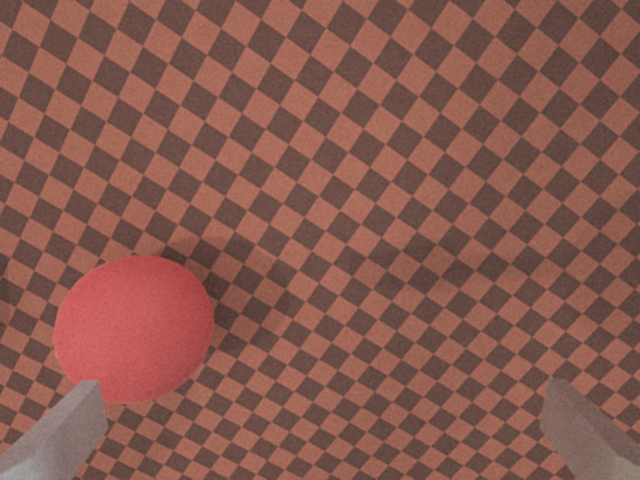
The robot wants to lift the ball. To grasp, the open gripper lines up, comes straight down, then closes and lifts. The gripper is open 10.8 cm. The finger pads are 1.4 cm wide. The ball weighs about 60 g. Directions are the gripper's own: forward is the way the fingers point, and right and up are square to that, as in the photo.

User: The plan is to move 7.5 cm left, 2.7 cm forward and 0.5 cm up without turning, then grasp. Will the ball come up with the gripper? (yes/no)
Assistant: no

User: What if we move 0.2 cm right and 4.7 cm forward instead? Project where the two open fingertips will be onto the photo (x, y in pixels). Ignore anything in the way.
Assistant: (178, 315) and (476, 314)

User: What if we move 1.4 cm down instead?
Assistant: (113, 451) and (534, 450)

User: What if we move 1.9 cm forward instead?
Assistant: (139, 359) and (507, 358)
